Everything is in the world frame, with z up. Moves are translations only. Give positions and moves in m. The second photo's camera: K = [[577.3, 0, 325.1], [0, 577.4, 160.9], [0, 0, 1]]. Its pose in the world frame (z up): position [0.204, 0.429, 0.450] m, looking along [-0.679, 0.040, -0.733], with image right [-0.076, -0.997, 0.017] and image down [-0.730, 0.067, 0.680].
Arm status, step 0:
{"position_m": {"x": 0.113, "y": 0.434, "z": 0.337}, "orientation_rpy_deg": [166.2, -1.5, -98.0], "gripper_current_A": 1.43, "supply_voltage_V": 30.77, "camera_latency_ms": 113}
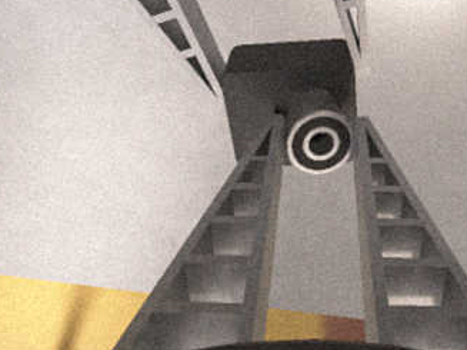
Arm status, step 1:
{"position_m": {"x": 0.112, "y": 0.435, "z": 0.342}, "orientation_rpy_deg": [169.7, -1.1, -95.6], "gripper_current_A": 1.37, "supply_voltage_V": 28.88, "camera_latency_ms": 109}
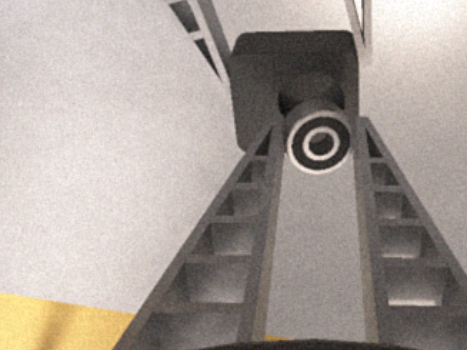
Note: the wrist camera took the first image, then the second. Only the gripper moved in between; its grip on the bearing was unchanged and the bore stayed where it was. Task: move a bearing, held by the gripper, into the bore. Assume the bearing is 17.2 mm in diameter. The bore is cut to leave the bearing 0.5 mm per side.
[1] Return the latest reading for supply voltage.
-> 28.88 V

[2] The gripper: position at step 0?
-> {"x": 0.113, "y": 0.434, "z": 0.337}
